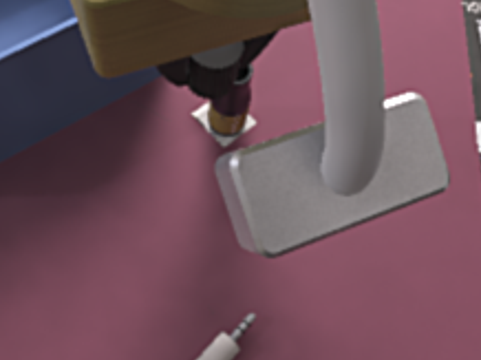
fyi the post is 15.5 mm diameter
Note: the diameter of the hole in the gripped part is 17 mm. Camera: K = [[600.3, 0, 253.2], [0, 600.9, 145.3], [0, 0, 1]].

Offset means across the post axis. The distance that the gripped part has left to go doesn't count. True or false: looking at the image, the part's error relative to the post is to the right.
False

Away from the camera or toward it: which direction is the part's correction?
Away from the camera.

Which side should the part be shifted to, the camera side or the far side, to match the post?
The far side, 5.6 mm.
